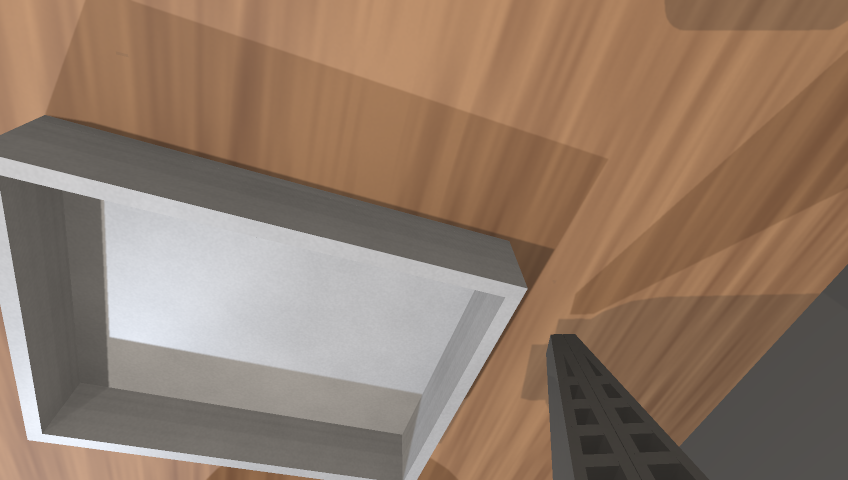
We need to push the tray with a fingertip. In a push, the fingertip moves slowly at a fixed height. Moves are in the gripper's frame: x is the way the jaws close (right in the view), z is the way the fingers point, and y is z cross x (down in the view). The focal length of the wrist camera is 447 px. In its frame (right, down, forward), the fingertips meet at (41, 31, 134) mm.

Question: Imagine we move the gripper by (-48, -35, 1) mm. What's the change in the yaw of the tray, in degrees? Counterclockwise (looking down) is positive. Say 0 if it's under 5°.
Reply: 23

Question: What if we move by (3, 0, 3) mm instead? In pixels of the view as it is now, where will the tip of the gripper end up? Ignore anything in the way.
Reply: (568, 335)
